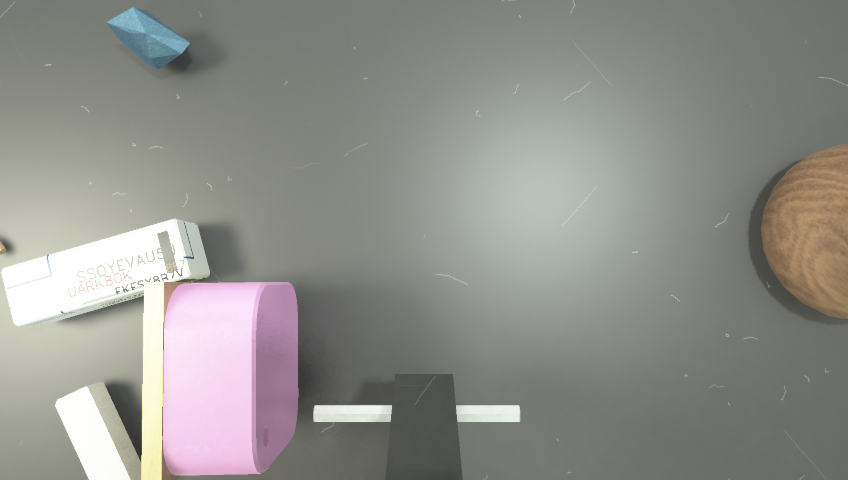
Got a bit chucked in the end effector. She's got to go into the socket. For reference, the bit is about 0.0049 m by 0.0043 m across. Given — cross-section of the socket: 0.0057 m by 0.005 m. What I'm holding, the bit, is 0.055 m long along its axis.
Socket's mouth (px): [266, 436]
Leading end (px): [314, 413]
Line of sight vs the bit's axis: 79.9 degrees
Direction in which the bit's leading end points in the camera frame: [-1.00, 0.00, 0.00]
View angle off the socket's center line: 75.8 degrees
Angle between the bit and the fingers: 90.0 degrees
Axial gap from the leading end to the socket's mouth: 11.8 mm
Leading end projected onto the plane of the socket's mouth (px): [270, 414]
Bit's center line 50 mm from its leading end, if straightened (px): [499, 409]

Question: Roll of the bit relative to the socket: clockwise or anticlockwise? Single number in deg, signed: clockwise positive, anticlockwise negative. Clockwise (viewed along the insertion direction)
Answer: -20.9

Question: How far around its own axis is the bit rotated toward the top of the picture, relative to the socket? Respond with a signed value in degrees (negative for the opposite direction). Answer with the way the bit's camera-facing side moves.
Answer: -20.9

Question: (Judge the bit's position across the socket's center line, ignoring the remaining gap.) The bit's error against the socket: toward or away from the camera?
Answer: Away

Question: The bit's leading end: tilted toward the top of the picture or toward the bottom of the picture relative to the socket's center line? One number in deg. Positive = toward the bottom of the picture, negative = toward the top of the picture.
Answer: -1.1
